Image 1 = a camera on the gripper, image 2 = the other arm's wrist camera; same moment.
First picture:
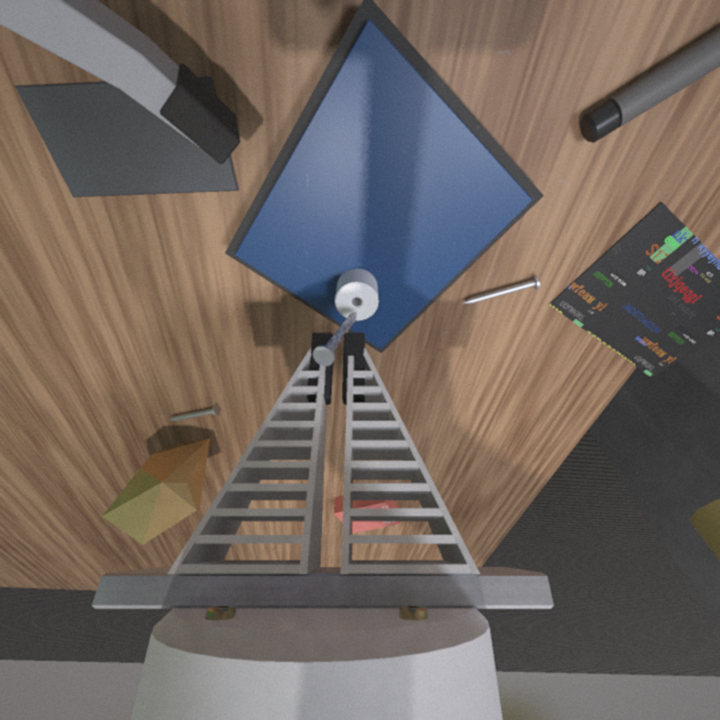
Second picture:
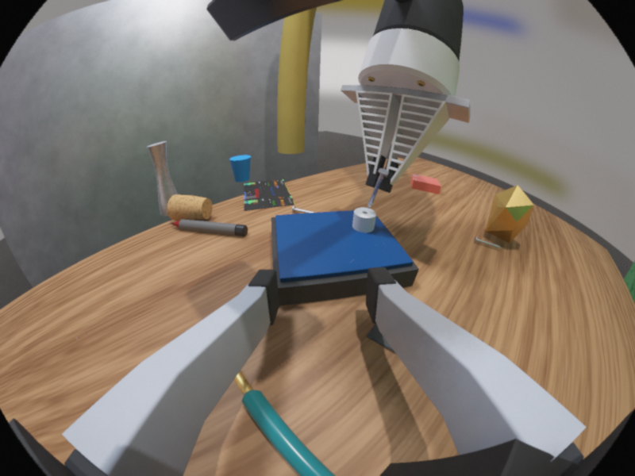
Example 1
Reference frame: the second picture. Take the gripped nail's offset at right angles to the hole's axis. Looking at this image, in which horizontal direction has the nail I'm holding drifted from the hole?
To the right.

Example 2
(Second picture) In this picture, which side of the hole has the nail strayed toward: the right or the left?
It has strayed toward the right.

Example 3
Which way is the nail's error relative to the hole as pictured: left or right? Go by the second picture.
Right

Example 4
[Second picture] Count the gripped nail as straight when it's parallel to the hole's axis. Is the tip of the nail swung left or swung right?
It's swung left.

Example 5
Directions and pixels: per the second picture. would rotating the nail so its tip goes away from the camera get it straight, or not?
no

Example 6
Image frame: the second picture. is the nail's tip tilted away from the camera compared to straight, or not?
yes

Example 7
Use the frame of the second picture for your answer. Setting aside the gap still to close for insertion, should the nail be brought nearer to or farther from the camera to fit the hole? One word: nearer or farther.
nearer

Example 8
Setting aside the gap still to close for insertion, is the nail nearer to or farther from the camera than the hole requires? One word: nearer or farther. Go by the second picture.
farther
